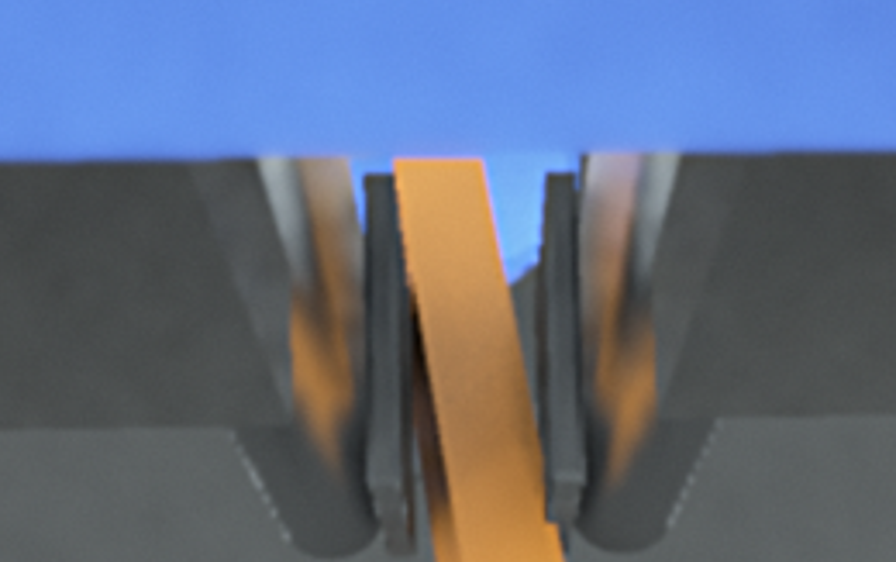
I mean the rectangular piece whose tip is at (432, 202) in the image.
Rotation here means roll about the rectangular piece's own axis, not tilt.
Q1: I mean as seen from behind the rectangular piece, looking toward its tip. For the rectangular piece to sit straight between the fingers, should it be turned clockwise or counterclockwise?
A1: Counterclockwise
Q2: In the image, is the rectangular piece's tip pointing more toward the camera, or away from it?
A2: Away
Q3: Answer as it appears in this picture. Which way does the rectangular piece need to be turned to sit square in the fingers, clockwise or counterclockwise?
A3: Counterclockwise
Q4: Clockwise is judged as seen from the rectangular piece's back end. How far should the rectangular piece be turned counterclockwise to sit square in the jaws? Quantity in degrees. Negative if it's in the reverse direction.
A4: 7
